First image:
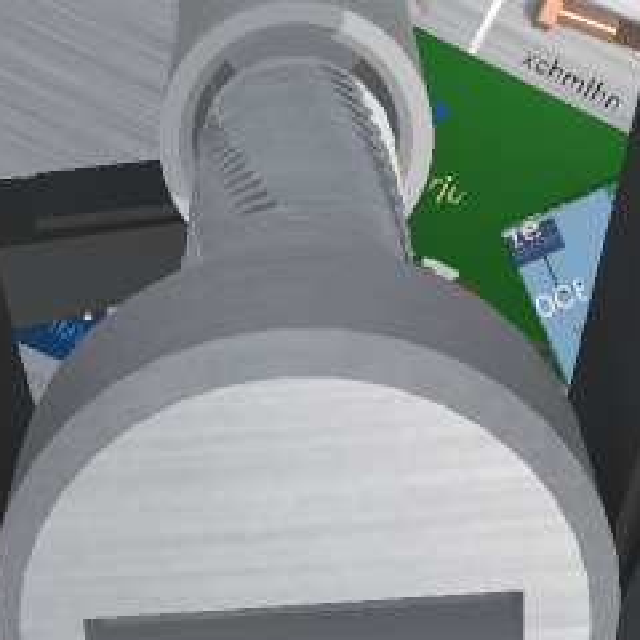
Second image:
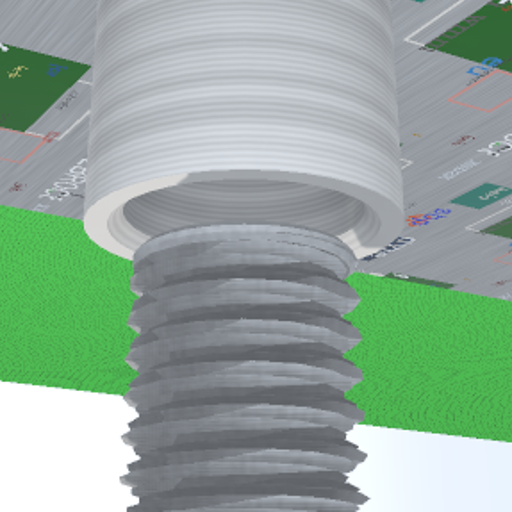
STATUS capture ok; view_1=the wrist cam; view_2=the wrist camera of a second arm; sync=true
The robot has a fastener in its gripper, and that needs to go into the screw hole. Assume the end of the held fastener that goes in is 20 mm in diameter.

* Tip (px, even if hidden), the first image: [296, 151]
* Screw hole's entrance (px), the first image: [295, 143]
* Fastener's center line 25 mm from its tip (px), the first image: [297, 239]
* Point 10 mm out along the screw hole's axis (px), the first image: [296, 176]
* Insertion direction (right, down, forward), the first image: [0.01, -0.57, 0.82]
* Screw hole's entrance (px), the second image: [244, 228]
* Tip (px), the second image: [244, 255]
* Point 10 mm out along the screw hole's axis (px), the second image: [244, 343]
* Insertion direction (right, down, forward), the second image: [-0.01, -0.88, 0.47]
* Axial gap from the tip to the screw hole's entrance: 0.0024 m
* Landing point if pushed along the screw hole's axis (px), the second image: [244, 228]
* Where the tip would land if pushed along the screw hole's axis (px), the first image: [295, 143]
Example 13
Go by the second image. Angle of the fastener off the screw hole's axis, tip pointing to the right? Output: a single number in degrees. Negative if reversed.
0.0
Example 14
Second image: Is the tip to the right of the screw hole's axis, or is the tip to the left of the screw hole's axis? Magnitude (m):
0.0000 m
